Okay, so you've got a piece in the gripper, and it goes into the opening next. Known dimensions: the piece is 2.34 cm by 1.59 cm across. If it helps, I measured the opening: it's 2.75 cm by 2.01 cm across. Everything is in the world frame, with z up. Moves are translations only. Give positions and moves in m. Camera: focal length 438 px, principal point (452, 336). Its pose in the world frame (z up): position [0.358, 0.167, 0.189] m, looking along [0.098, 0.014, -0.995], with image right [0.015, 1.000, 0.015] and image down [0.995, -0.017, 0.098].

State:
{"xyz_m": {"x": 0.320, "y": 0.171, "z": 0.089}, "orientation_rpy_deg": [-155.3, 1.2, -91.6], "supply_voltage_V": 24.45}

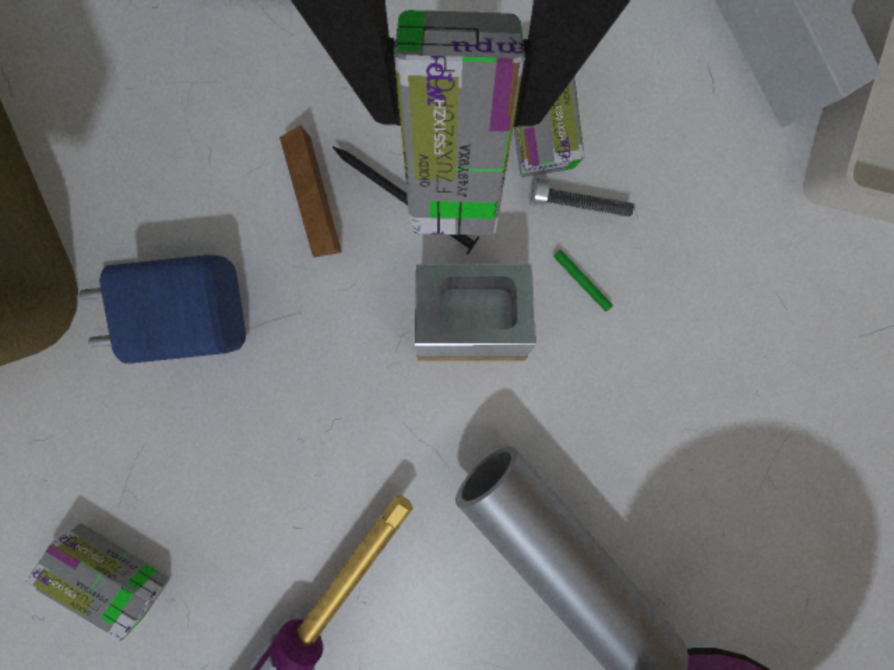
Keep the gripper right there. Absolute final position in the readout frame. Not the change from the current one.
{"x": 0.320, "y": 0.171, "z": 0.089}
